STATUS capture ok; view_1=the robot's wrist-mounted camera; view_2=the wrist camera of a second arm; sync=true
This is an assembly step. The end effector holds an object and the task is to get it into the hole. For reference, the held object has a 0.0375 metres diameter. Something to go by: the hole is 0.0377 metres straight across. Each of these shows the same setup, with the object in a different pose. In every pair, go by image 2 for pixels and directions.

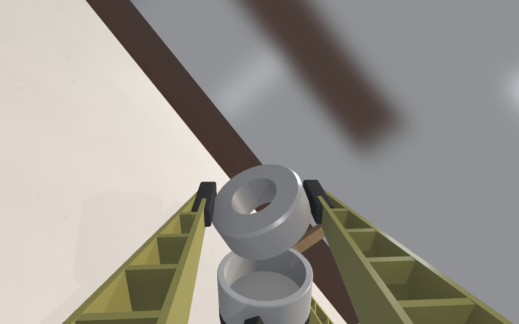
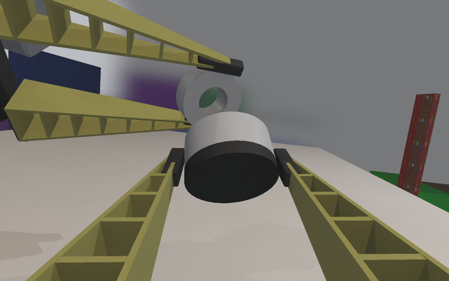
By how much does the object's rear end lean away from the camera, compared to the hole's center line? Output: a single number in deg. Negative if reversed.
16
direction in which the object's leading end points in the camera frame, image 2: [0.44, 0.47, -0.76]

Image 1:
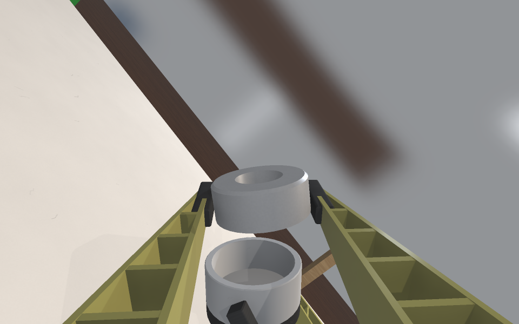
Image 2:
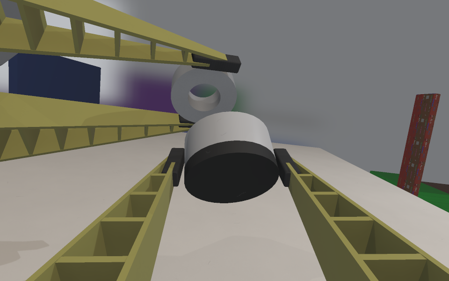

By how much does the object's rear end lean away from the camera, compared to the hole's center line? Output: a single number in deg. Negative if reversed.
7
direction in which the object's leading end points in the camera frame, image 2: [0.11, 0.68, -0.72]

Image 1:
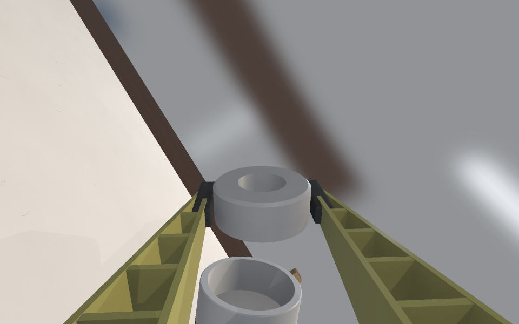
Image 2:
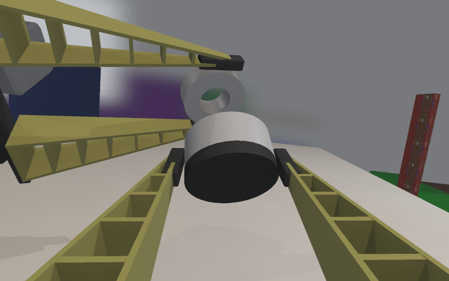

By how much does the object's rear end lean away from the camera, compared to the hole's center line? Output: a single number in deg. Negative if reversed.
6
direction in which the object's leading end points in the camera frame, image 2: [0.28, 0.66, -0.70]

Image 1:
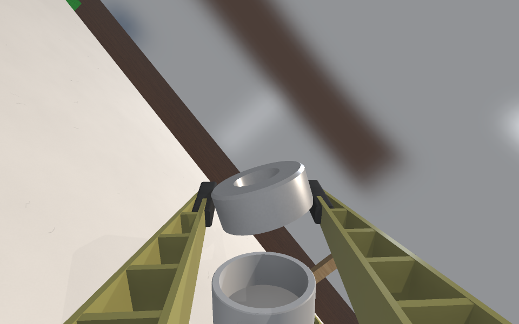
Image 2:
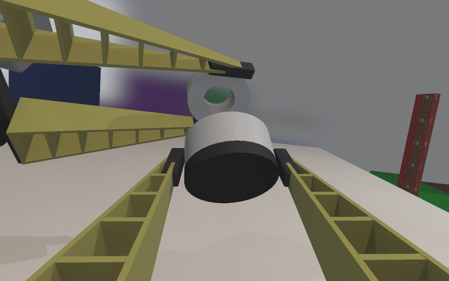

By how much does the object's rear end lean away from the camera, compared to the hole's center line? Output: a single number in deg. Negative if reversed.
16
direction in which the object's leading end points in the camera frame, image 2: [0.15, 0.54, -0.83]

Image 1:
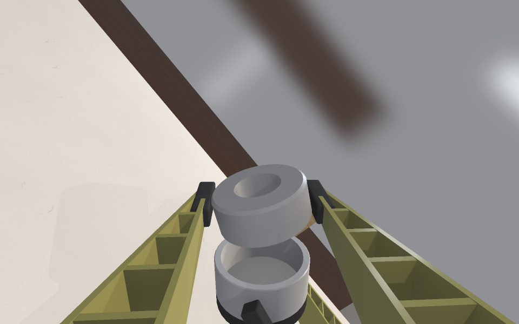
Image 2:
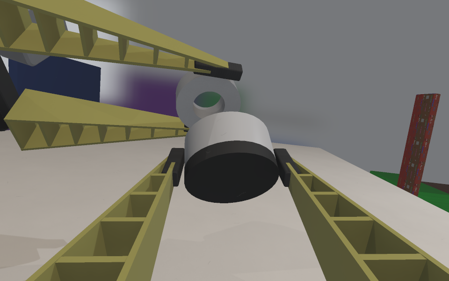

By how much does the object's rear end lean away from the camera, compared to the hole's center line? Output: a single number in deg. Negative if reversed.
12
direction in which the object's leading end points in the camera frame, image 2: [0.16, 0.60, -0.78]

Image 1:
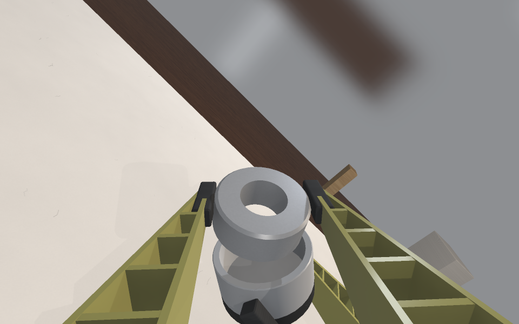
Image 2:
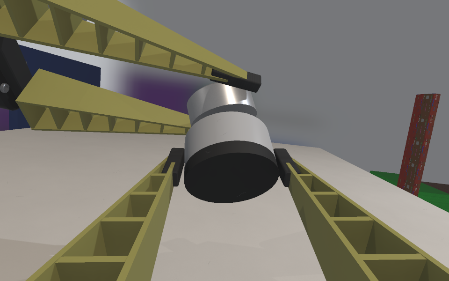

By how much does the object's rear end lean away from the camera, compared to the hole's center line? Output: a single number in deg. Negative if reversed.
-19
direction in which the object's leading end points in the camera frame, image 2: [0.23, 0.91, -0.35]
